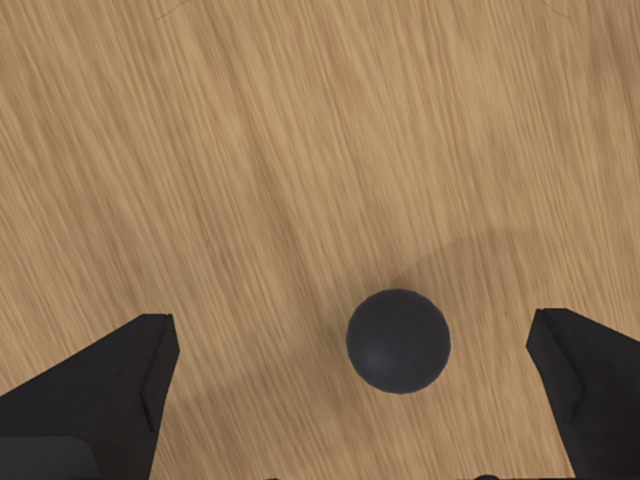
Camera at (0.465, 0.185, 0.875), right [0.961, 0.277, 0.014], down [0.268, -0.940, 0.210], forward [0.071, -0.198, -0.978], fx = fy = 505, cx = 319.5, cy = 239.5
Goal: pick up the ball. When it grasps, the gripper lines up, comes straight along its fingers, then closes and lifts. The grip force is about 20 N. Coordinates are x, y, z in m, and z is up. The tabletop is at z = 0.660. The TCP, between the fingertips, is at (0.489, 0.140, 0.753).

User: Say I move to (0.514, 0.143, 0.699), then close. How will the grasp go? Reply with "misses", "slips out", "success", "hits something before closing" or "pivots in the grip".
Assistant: misses

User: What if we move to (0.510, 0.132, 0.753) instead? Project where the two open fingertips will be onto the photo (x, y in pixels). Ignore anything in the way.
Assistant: (251, 381) and (595, 376)
